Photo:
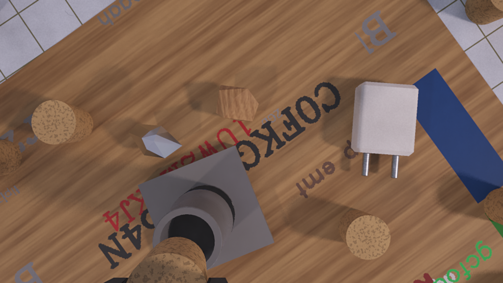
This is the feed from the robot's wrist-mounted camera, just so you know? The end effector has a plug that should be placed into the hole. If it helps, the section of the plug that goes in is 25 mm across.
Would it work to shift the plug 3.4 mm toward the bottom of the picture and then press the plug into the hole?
No. That move goes the wrong way. Tilt the plug's rear end 4.9° left, pivoting on its leading end. Shift the plug 3.4 mm toward the top of the picture. Then slide it straight in.
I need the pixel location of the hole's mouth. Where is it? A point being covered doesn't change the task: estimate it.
[187, 241]
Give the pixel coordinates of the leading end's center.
[176, 266]
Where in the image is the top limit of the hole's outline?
[187, 214]
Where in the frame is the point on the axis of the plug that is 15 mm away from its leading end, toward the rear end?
[171, 279]
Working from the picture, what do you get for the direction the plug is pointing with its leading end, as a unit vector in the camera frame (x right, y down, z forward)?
[-0.09, 0.00, 1.00]
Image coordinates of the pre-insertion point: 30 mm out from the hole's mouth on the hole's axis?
[173, 262]
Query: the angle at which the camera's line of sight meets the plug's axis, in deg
18.4°
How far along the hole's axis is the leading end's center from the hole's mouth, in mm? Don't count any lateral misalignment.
24.3 mm
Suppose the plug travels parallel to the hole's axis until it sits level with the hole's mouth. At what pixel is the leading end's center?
[187, 249]
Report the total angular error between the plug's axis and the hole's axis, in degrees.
4.9°
